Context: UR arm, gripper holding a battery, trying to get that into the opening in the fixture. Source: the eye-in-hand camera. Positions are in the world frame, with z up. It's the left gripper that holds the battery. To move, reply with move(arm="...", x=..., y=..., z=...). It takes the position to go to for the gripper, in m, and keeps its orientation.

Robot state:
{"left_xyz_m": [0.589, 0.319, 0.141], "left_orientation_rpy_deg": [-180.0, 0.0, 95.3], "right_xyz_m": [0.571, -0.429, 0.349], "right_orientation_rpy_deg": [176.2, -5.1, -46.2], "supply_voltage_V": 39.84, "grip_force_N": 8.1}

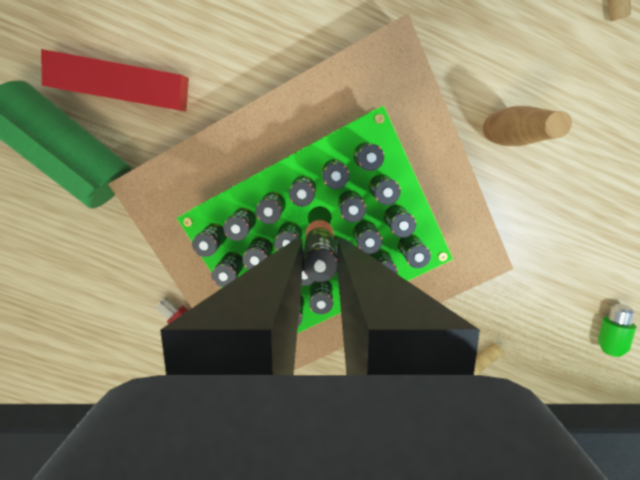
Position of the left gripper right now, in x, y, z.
[0.589, 0.319, 0.141]
